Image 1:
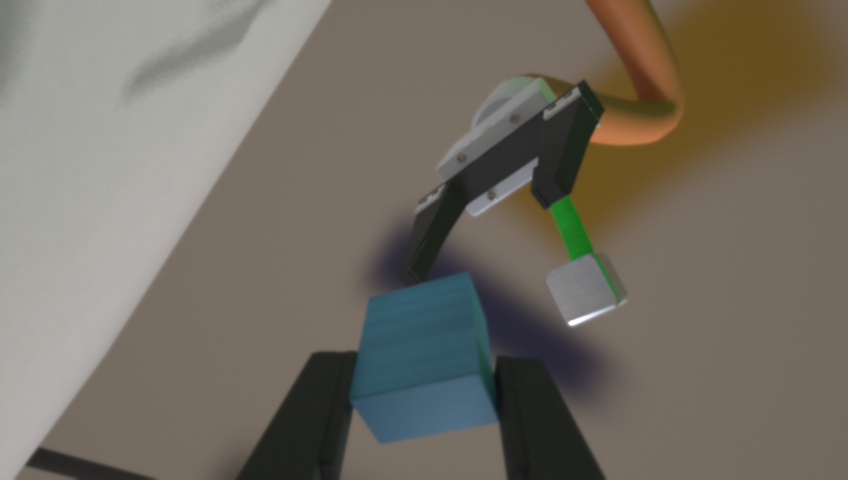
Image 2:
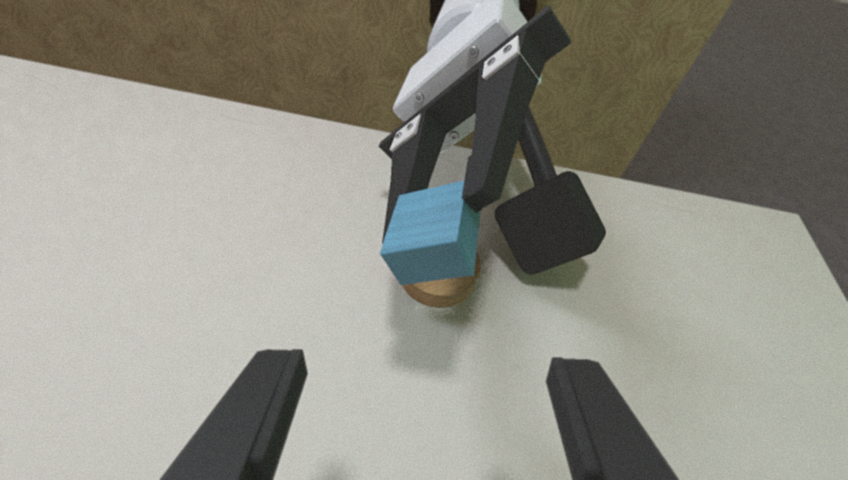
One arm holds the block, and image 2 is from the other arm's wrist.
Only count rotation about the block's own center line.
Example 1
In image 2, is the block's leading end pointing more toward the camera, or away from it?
toward
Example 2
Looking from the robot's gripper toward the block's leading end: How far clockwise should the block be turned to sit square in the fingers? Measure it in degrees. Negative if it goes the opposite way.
20
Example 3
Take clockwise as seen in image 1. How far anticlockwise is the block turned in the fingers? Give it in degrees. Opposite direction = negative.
20
